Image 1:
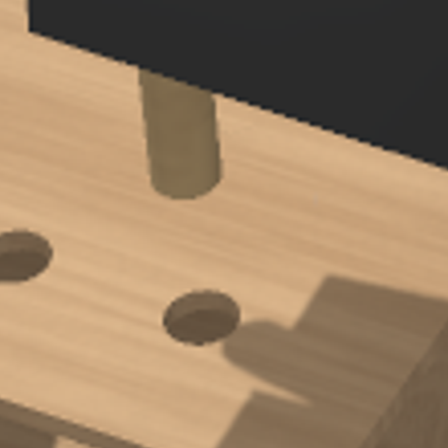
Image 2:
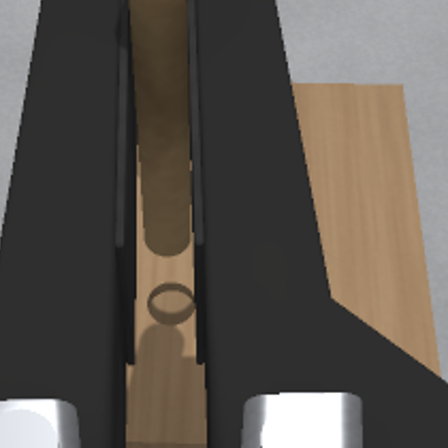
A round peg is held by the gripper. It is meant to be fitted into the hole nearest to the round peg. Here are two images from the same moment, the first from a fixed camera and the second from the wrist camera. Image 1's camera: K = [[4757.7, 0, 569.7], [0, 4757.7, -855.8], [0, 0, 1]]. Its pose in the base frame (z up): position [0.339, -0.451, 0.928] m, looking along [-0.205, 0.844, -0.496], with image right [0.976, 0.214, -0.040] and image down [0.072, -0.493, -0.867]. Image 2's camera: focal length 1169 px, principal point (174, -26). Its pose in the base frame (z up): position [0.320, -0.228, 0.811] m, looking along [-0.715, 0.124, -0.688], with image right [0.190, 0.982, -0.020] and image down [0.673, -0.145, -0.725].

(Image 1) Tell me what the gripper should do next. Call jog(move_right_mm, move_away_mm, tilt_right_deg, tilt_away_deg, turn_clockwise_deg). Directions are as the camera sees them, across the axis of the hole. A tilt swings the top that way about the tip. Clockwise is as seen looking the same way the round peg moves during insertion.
jog(0.0, 0.1, 0, 0, 0)
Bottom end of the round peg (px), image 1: (186, 179)
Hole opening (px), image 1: (201, 317)
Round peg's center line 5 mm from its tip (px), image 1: (180, 123)
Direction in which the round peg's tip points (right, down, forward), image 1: [0.04, 0.87, 0.49]
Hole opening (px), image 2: (171, 303)
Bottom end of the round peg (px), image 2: (167, 238)
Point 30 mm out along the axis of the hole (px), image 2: (164, 133)
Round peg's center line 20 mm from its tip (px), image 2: (162, 114)
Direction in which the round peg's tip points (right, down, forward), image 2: [0.02, 0.73, 0.69]
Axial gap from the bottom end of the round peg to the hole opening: 12.7 mm
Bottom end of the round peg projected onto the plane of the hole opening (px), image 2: (170, 303)
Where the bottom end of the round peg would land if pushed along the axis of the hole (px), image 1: (201, 318)

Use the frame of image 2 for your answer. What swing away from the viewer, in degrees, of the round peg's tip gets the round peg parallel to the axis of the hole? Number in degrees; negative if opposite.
0
